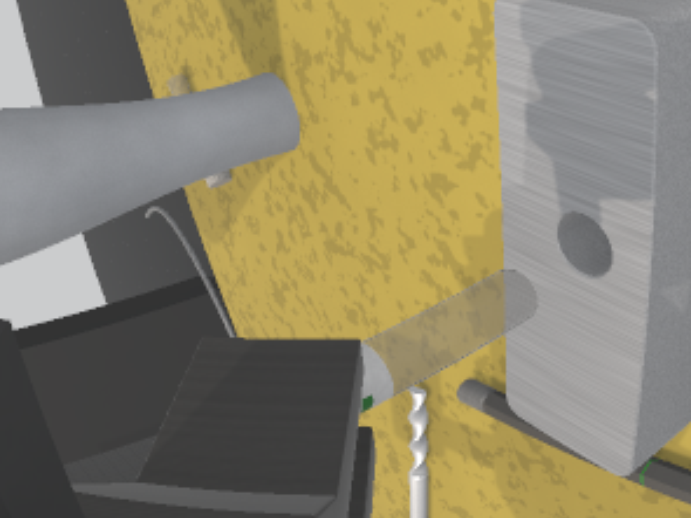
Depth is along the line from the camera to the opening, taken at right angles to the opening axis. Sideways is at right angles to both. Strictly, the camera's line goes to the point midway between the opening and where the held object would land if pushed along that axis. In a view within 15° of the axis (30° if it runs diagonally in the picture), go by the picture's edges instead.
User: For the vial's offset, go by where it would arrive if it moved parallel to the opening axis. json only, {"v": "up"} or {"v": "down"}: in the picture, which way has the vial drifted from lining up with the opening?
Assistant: {"v": "down"}
